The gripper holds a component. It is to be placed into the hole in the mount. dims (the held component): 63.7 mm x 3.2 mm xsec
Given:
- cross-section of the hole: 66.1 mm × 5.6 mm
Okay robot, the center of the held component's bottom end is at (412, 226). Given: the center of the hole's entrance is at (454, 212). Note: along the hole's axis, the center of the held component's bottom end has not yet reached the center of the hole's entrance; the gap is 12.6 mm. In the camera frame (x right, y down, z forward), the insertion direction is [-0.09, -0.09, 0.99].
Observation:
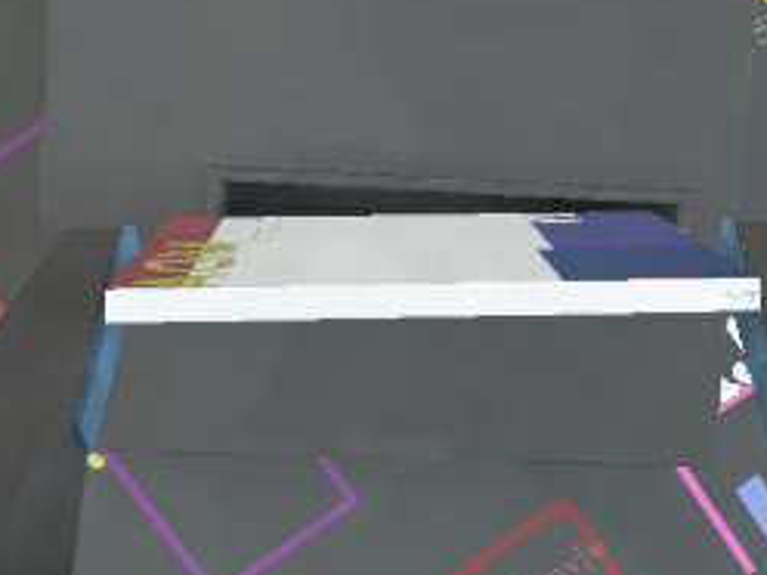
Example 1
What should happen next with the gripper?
Turn the component 3.9° clockwise, as seen from its tail end. Move the component 7.1 mm to the right. Then slide it straight in.
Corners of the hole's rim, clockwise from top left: (222, 181), (679, 205), (676, 242), (220, 221)
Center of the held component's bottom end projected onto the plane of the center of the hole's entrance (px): (405, 208)
